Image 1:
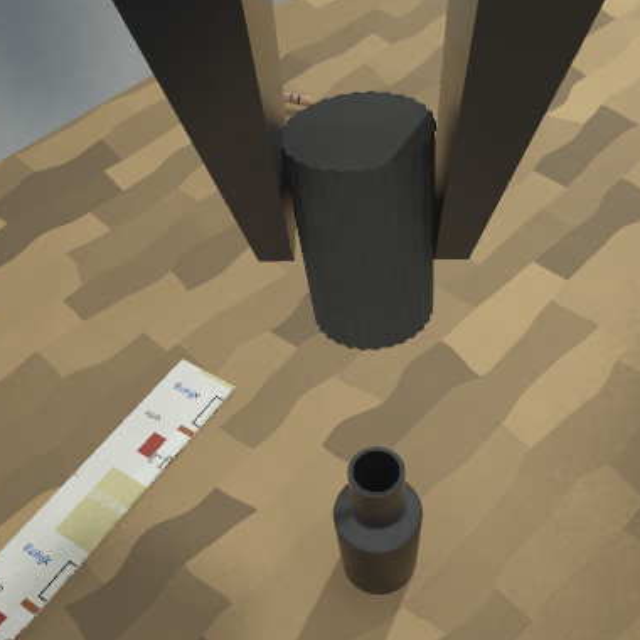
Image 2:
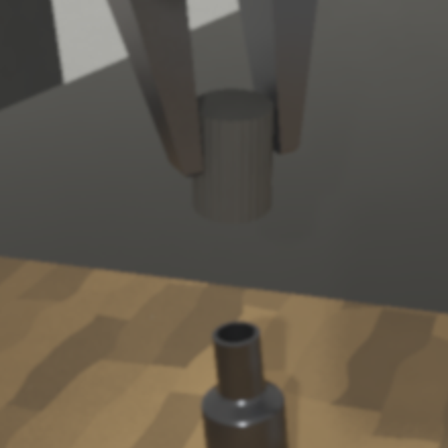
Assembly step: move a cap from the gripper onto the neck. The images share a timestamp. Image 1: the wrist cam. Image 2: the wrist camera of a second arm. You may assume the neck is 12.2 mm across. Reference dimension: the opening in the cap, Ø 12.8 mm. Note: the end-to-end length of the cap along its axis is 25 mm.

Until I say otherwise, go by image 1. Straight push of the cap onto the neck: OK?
No. Tilt the cap's top 3° right and 7° closer to the camera, pivoting on its bottom. Move the cap 7.4 mm closer to the camera. Then guide it straight on.
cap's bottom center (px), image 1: [373, 308]
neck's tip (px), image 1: [376, 470]
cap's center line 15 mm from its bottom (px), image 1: [364, 214]
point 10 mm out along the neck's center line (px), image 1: [375, 445]
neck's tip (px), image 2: [236, 332]
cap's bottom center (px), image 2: [232, 204]
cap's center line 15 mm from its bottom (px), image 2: [232, 146]
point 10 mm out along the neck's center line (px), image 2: [232, 297]
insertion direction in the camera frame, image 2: [0.09, 0.93, 0.35]
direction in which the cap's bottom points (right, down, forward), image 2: [0.00, 0.90, 0.43]
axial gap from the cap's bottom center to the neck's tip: 38.0 mm
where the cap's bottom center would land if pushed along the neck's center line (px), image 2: [245, 346]
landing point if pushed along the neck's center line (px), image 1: [377, 441]
